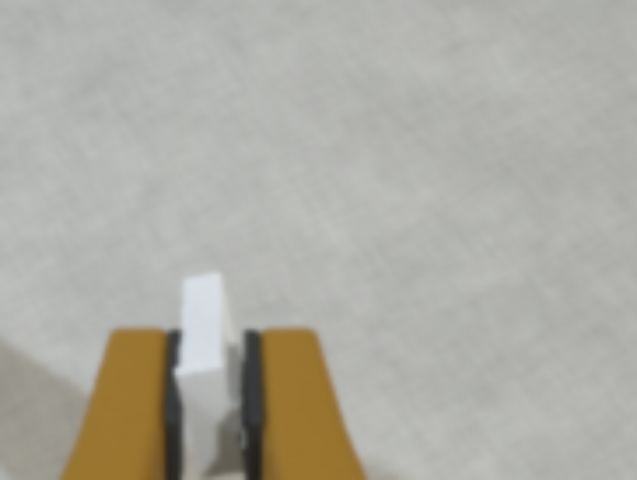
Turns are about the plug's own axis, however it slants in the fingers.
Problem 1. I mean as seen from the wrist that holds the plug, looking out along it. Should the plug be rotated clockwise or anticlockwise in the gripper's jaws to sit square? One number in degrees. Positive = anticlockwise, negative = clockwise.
-12

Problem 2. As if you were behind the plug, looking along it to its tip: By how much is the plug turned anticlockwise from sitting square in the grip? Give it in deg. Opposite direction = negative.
12

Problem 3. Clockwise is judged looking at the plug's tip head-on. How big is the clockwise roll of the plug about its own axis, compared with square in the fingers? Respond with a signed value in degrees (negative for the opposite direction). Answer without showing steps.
12
